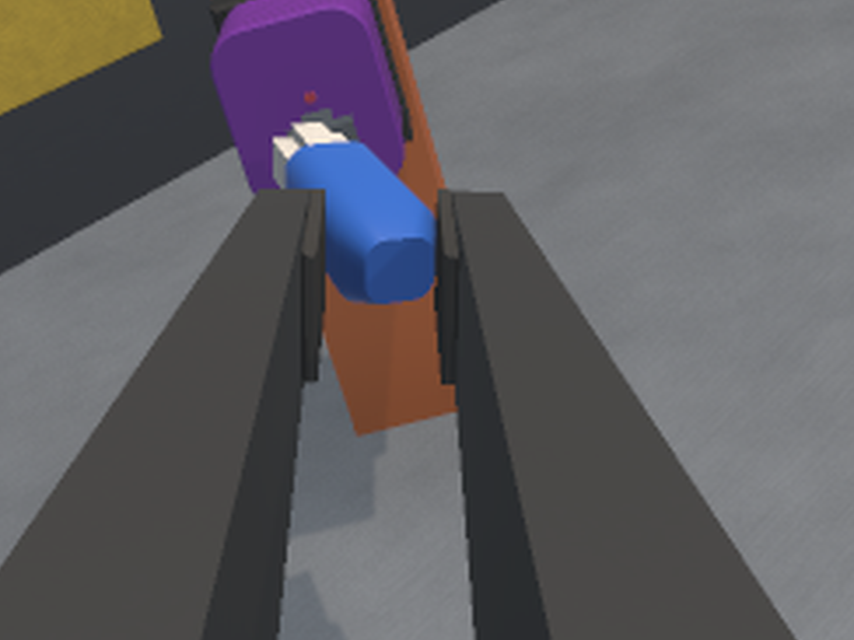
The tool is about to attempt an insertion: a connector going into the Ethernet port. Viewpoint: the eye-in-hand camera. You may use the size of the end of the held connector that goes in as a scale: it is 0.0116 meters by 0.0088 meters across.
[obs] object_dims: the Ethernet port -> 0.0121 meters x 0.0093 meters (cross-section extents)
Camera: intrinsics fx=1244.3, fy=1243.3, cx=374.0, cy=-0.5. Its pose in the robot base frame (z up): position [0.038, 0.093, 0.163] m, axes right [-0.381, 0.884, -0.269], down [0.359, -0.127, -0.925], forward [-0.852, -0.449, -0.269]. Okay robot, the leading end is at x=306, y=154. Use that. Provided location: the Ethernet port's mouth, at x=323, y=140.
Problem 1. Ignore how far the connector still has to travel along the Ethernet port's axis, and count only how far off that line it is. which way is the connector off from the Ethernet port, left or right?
left

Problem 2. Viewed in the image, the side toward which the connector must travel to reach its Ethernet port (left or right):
Right

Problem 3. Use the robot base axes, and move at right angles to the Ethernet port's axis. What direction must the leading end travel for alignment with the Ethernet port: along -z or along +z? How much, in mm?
-z, 3.3 mm

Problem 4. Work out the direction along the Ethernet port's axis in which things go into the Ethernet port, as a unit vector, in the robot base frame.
[-0.91, -0.40, 0.00]

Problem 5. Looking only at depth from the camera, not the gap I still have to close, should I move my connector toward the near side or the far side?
Toward the far side.

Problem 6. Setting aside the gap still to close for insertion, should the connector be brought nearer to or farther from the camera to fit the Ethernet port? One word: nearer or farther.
farther

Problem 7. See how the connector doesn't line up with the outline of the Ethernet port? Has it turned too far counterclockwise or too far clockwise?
clockwise

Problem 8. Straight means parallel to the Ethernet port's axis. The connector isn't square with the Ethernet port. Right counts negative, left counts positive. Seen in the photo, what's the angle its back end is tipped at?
-16.0°

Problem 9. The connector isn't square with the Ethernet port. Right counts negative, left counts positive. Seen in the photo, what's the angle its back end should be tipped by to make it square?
16.0°

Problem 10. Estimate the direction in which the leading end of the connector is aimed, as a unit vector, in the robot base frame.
[-0.75, -0.66, -0.01]

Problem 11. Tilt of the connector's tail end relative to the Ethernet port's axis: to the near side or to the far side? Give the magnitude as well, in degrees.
near side, 6.8°

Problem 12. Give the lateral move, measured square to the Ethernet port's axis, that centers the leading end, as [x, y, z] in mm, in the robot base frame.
[-0.7, 1.6, -3.3]

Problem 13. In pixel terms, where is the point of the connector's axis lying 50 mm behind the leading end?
x=399, y=269

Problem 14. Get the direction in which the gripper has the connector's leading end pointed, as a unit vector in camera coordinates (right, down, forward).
[-0.29, -0.18, 0.94]

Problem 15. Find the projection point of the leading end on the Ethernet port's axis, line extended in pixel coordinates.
x=321, y=169

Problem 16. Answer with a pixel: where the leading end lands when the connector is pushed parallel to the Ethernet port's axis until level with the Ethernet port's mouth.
x=309, y=126
